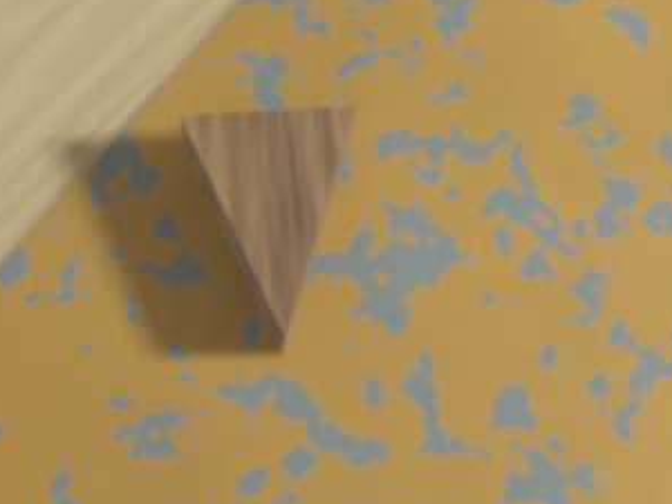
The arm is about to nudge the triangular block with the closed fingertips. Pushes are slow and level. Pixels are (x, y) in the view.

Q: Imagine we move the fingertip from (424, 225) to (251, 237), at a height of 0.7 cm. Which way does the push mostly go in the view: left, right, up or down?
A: left

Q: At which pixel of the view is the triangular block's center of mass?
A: (272, 196)

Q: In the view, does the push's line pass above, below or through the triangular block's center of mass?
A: Below it

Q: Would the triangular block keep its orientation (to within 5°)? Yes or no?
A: No
